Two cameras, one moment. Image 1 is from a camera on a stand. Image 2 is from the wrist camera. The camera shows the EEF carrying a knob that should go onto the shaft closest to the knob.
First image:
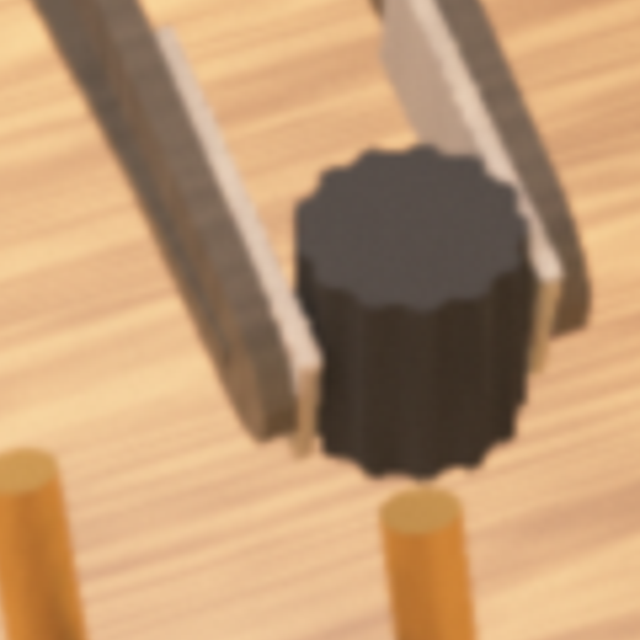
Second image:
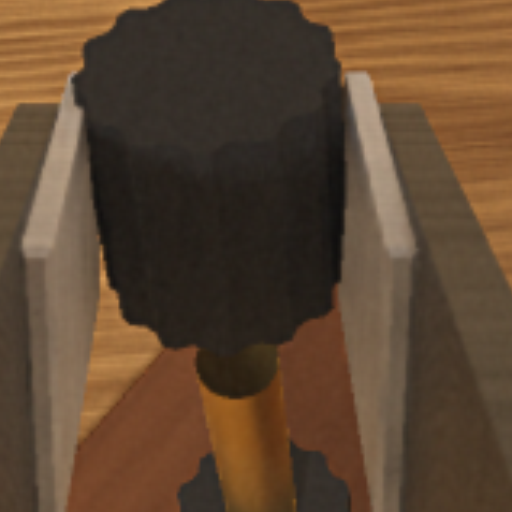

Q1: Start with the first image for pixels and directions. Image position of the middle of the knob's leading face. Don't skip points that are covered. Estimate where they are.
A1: (411, 398)
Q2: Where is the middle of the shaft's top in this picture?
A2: (420, 509)
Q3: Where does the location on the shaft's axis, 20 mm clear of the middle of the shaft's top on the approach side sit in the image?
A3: (398, 331)
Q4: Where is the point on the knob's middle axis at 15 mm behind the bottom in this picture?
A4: (411, 285)
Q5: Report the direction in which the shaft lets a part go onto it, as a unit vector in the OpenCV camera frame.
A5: [0.08, 0.82, 0.57]
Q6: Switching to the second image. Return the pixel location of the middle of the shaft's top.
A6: (237, 360)
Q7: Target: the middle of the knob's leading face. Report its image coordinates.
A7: (228, 266)
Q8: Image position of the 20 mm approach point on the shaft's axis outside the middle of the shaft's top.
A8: (219, 255)
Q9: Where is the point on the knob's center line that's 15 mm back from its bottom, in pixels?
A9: (213, 138)
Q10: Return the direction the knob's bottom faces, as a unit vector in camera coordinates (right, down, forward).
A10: [0.08, 0.75, 0.66]
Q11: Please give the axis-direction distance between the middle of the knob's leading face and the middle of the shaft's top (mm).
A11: 14.0
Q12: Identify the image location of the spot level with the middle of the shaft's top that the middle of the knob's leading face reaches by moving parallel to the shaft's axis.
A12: (239, 338)
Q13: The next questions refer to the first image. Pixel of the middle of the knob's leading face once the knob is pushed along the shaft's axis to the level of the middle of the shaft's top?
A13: (426, 522)
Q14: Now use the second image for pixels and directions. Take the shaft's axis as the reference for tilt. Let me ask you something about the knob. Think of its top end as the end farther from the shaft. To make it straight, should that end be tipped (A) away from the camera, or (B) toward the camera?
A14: B
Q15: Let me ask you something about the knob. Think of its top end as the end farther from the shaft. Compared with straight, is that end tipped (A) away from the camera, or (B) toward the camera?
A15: A
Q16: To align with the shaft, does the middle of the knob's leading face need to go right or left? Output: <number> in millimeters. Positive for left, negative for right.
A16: 0.6
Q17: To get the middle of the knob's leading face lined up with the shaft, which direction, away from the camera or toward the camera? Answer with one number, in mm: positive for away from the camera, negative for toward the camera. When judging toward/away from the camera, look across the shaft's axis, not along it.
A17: -2.3
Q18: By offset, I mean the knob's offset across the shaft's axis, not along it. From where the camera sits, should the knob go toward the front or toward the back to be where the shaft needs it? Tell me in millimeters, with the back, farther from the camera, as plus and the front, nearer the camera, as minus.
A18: -2.3 mm
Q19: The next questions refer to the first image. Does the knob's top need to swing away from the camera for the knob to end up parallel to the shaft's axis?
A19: Yes
